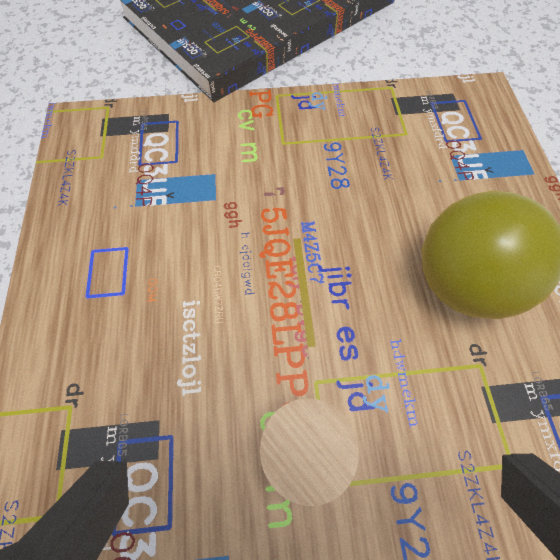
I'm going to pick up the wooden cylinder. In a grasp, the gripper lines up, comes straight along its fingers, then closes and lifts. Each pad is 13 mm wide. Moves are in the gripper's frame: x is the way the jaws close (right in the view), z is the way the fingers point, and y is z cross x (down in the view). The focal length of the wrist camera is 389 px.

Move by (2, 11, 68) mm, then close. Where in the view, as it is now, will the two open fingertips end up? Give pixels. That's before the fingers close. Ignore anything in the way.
(189, 417) and (420, 413)

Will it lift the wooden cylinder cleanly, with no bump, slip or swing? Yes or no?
Yes

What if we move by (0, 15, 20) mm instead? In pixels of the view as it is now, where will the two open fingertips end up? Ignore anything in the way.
(152, 490) and (466, 484)

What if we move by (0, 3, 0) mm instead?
(129, 491) and (500, 483)
